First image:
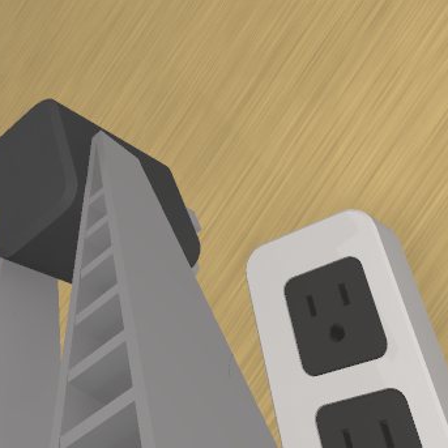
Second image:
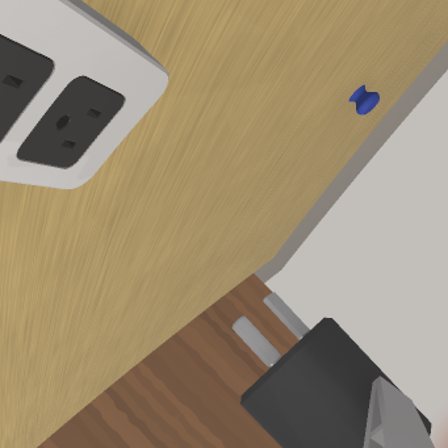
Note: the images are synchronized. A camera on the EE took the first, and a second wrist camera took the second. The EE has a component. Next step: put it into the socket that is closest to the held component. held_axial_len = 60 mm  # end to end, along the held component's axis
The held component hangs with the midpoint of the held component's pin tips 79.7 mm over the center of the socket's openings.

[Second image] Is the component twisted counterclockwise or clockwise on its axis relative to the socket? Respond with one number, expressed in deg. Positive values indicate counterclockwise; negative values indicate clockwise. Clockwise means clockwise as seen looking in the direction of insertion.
13
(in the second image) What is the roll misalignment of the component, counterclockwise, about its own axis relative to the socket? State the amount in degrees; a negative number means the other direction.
13
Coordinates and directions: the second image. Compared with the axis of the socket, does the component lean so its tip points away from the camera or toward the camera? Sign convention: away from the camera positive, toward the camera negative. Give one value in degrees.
-1
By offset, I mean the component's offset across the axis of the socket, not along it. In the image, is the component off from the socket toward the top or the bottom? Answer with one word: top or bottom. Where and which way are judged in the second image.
bottom
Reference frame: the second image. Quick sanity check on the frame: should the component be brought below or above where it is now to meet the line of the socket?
Above
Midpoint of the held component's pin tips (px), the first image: [185, 250]
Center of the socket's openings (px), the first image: [331, 315]
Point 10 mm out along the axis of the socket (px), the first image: [316, 308]
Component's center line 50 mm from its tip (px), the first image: [54, 187]
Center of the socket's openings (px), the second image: [73, 125]
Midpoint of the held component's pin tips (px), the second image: [246, 314]
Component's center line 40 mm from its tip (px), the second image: [346, 420]
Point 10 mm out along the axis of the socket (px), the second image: [91, 146]
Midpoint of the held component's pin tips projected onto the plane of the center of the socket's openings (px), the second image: [71, 127]
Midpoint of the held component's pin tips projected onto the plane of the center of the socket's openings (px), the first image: [334, 315]
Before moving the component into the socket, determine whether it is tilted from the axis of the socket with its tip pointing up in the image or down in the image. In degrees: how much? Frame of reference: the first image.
Down, 1°
